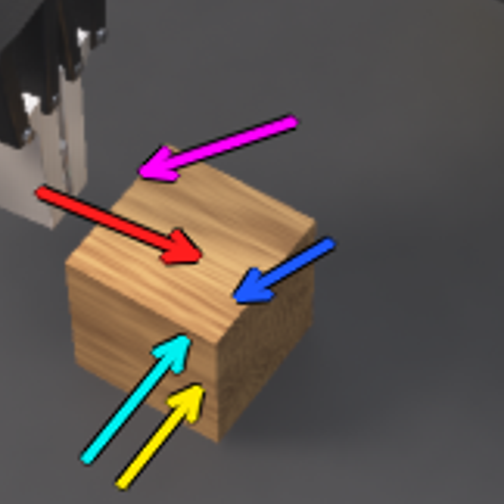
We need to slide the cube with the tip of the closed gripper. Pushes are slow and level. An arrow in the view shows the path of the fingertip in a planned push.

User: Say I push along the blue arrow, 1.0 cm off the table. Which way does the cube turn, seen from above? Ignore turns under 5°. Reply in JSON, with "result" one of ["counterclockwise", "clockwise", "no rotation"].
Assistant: {"result": "no rotation"}
